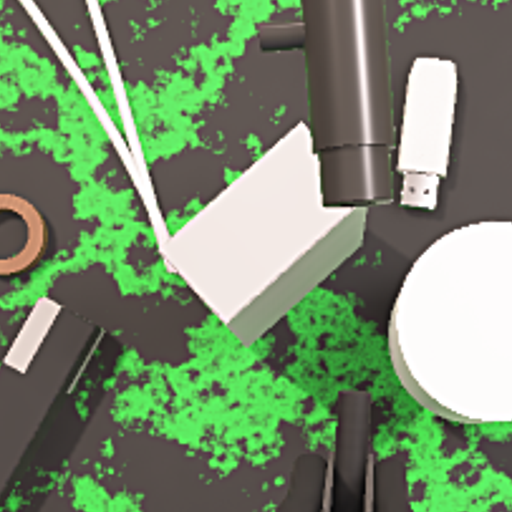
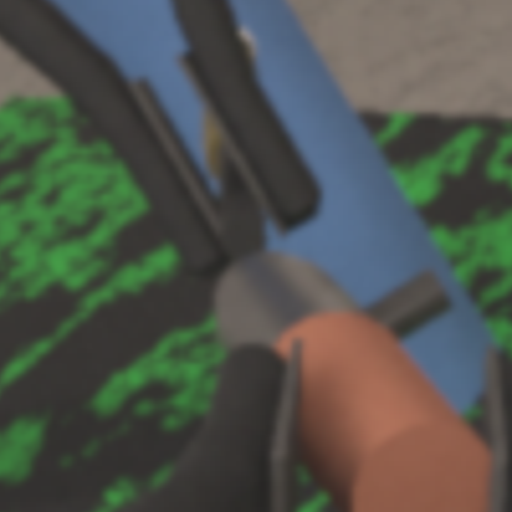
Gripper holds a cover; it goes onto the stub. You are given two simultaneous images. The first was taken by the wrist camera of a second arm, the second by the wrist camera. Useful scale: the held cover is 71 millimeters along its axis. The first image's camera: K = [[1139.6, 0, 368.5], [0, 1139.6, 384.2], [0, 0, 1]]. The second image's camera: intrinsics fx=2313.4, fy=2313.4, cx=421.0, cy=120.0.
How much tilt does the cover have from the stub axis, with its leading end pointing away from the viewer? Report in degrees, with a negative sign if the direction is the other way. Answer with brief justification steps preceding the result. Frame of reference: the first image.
If it were straight, the cover would be seen about 93° from end-on
It's seen about 95° from end-on
Its back end leans 95 - 93 = 2° away from the viewer, so its leading end points toward the viewer
So: -2

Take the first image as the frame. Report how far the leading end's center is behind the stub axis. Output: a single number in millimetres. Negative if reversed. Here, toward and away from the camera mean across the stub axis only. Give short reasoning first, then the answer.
The first image: leading end at (357, 204), stub at (355, 392)
The second image: leading end at (268, 305), stub at (244, 239)
Let g be the gap along the axis, d the offset away from the first image's camera, and s the offset to the right in the first image
s ≈ -1.6 mm
In the first image it looks 30.5 mm out along the axis: 0.99 g + 0.11 d = 30.5
In the second image it looks 7.1 mm out along the axis: 0.22 g + 0.88 d + 0.43 s = 7.1
Solving: g = 30.7 mm, d = 1.2 mm
So: +1.2

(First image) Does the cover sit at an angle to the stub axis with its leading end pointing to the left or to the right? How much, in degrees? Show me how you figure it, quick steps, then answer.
Leading end at (357, 204)
20 mm back along its center line: (348, 79)
If it were straight, that would be at (366, 78)
The difference has a component of 17.6 px to the left
At about 6.22 px/mm, that's 17.6 / 6.22 = 2.8 mm
Its back end leans asin(2.8 / 20) = 8° that way, so its leading end points to the right
So: right, 8°
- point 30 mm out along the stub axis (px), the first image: (367, 208)
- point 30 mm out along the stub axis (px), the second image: (249, 302)
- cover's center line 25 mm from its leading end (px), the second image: (313, 359)
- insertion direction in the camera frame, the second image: [-0.09, -0.17, 0.98]
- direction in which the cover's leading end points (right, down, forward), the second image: [-0.23, -0.13, 0.96]
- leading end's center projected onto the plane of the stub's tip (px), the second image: (261, 240)
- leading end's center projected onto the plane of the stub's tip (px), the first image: (345, 390)
